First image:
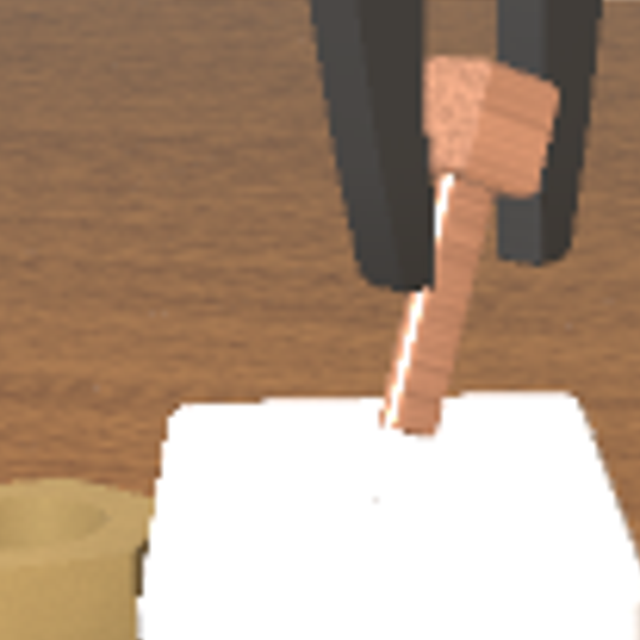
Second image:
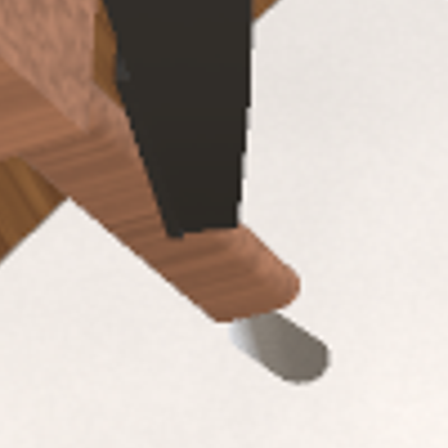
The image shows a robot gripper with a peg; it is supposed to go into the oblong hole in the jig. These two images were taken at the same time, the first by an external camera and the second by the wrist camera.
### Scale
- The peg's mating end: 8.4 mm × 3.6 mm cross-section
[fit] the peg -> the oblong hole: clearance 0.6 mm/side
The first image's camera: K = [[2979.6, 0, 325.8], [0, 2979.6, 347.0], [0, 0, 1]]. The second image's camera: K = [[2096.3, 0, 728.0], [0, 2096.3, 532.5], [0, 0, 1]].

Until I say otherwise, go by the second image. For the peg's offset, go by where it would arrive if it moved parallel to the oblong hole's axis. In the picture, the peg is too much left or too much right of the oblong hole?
Too much left
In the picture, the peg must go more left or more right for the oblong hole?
More right
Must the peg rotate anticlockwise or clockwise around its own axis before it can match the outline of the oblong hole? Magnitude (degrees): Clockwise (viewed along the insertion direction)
Clockwise, 39°
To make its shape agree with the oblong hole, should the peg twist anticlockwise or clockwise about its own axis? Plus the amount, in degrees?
Clockwise, 39°
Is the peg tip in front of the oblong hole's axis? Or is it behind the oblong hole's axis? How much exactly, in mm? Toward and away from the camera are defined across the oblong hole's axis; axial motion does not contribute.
In front, 0.5 mm
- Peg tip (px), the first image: [406, 433]
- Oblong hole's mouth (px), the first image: [408, 501]
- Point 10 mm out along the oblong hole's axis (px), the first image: [406, 419]
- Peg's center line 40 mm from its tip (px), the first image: [485, 101]
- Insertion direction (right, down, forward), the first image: [0.03, 0.97, 0.23]
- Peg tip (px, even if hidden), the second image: [256, 299]
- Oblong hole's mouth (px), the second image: [279, 344]
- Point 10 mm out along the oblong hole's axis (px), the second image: [260, 278]
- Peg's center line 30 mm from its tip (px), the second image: [26, 92]
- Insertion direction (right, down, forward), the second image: [-0.04, 0.44, 0.90]
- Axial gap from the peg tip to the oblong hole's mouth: 8.0 mm
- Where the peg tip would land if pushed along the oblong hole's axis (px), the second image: [272, 351]
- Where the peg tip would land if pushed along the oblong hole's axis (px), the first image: [408, 499]
